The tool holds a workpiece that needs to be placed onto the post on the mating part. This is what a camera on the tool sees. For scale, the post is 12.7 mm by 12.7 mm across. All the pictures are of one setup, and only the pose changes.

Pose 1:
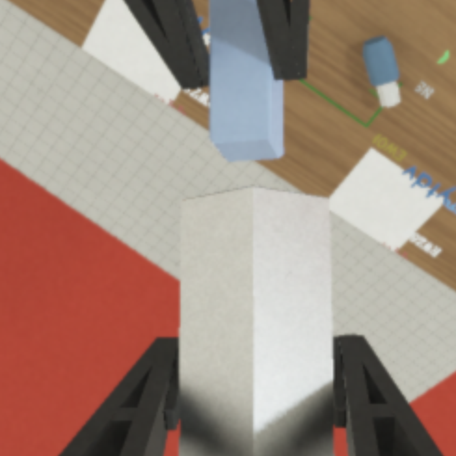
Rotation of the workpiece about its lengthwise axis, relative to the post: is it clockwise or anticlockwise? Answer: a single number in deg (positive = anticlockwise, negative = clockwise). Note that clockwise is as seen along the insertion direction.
-10.2
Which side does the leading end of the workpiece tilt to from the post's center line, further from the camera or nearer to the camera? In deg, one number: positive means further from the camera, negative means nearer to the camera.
0.0
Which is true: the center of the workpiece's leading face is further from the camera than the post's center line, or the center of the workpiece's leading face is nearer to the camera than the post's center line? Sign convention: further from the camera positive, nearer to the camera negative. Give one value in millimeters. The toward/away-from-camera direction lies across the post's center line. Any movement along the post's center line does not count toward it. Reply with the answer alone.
-13.4
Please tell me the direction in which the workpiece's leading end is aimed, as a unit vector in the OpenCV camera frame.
[-0.01, -0.99, 0.14]

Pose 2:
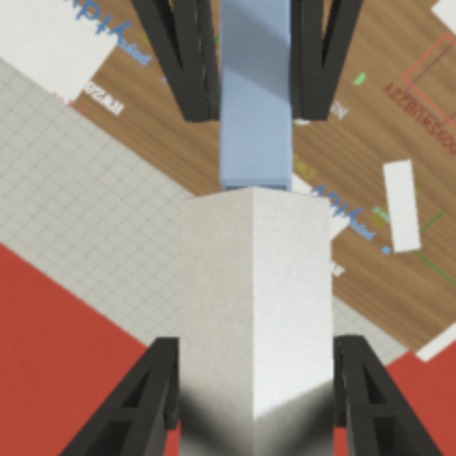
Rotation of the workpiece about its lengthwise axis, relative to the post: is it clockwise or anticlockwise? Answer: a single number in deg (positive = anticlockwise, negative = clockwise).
0.0
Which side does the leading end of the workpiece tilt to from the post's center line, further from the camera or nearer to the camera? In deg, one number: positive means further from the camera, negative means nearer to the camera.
0.0
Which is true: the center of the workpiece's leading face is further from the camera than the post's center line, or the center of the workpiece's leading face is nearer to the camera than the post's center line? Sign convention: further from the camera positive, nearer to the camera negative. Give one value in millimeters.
0.0
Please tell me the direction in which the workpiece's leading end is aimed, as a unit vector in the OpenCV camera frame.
[-0.01, -0.99, 0.14]
